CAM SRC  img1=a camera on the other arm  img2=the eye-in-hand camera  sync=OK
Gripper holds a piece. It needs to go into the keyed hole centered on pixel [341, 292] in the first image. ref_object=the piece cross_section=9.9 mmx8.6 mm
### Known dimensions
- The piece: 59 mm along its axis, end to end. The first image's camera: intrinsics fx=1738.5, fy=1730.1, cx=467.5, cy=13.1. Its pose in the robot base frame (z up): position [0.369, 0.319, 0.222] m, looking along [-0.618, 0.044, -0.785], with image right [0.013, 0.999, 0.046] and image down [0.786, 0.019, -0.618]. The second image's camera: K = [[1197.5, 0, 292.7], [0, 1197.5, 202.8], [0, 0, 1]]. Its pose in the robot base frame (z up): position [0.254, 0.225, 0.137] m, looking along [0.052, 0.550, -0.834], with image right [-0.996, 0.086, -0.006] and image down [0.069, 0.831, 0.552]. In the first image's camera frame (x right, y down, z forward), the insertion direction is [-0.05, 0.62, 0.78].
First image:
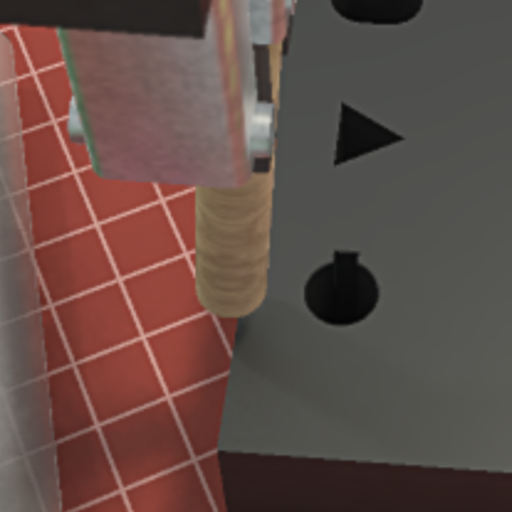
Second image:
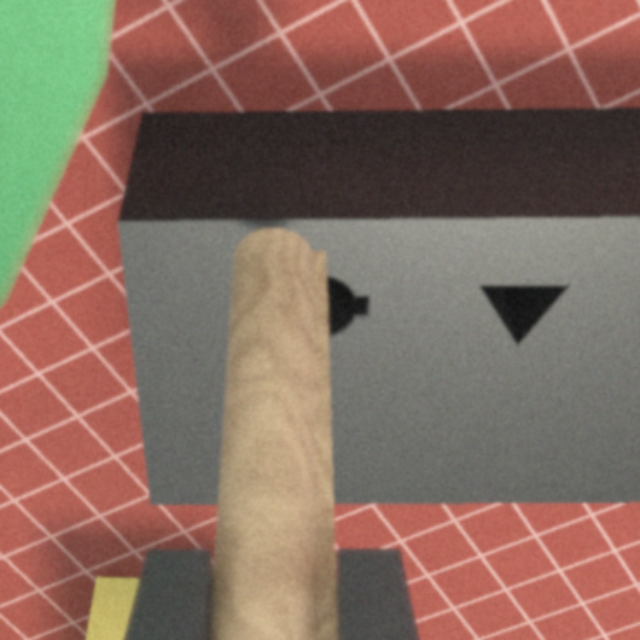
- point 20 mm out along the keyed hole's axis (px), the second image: (319, 426)
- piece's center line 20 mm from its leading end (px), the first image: (233, 200)
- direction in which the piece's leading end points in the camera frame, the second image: [0.00, -0.61, 0.79]
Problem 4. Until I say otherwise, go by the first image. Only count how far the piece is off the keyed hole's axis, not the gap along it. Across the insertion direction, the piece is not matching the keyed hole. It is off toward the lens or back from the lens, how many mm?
Toward the lens, 2.3 mm.
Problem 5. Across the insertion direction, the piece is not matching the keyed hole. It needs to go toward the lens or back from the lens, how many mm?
Back from the lens, 2.3 mm.
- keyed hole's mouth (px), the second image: (317, 307)
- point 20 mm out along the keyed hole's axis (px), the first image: (340, 209)
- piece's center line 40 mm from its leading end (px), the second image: (265, 579)
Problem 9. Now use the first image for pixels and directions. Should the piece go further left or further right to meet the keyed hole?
right
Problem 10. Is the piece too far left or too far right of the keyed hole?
left
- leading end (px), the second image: (273, 259)
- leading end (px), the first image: (231, 286)
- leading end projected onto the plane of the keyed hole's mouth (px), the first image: (235, 317)
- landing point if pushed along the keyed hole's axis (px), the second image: (274, 217)
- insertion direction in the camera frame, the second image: [0.01, -0.55, 0.83]
